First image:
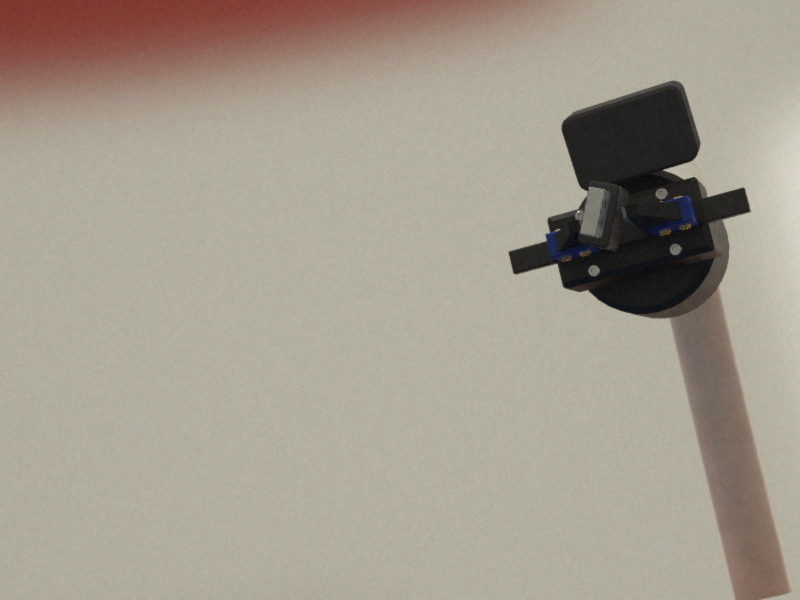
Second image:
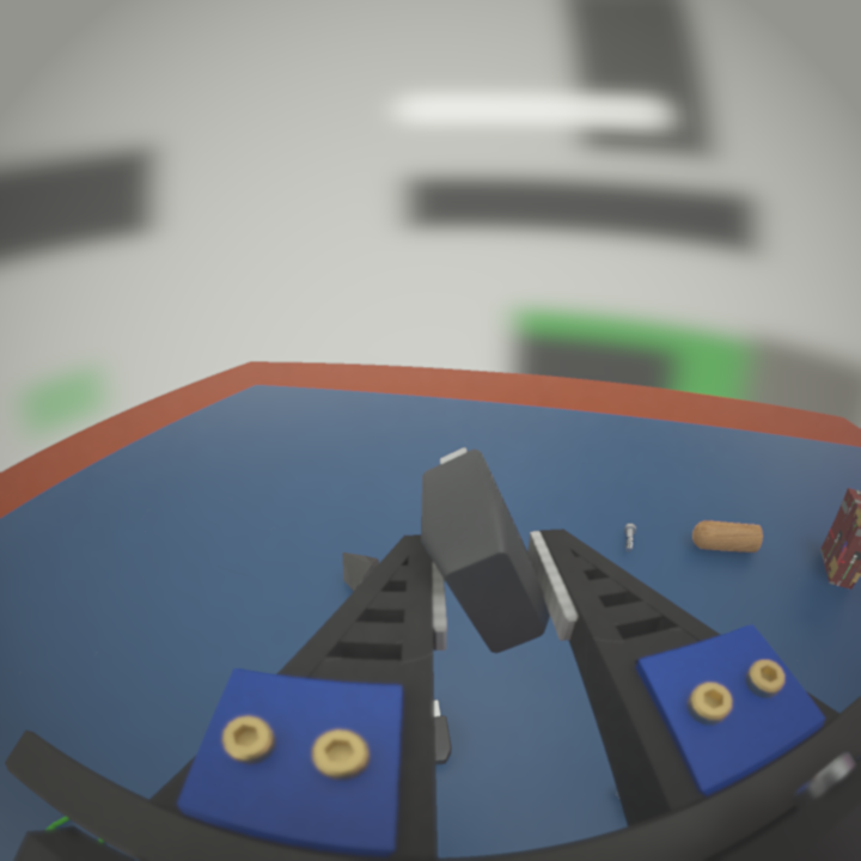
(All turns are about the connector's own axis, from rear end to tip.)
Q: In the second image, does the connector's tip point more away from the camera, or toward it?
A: away
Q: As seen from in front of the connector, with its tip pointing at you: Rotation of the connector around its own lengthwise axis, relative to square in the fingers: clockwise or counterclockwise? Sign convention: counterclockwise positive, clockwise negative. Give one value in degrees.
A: -26
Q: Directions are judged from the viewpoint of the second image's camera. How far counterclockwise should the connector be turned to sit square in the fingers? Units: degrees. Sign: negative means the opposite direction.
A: -26
